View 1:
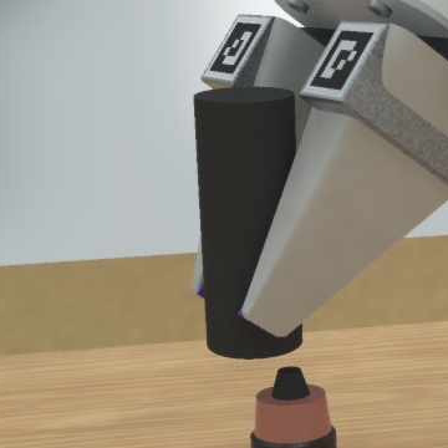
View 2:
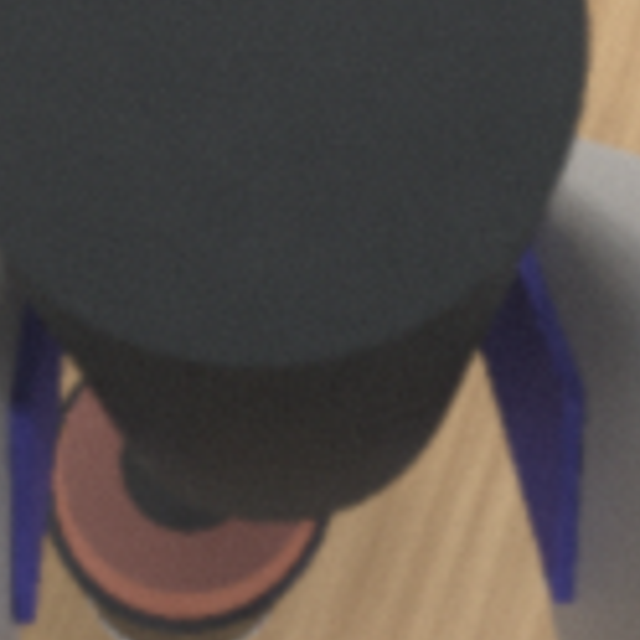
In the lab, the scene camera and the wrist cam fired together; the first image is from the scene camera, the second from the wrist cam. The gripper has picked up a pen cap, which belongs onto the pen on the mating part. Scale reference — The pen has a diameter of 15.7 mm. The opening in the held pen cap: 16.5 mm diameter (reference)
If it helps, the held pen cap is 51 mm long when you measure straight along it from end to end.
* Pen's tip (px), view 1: (289, 369)
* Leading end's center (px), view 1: (254, 343)
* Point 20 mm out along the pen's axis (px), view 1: (283, 273)
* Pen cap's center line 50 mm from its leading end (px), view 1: (244, 97)
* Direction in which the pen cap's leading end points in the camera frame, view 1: [0.01, 0.96, 0.30]
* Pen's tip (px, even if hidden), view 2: (191, 447)
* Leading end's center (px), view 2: (280, 329)
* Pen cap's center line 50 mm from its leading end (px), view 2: (261, 33)
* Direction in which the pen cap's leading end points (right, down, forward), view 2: [-0.04, 0.40, 0.92]
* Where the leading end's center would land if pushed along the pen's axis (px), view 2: (275, 346)
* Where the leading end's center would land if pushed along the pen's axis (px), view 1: (256, 369)
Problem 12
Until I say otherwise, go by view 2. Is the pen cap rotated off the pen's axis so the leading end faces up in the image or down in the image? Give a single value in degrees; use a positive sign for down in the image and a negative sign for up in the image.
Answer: -0.1
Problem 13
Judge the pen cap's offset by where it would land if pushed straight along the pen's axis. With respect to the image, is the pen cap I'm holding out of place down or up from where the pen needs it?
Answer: up
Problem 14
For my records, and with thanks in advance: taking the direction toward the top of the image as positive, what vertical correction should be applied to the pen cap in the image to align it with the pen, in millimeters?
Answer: -5.3 mm
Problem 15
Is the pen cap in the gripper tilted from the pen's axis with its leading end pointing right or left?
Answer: Right
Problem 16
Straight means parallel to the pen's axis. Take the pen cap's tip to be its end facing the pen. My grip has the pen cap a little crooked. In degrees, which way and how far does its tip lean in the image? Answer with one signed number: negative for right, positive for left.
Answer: -3.3°
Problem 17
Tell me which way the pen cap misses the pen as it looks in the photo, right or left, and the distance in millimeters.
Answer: Right, 4.3 millimeters
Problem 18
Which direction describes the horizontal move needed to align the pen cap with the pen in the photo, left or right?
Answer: Left
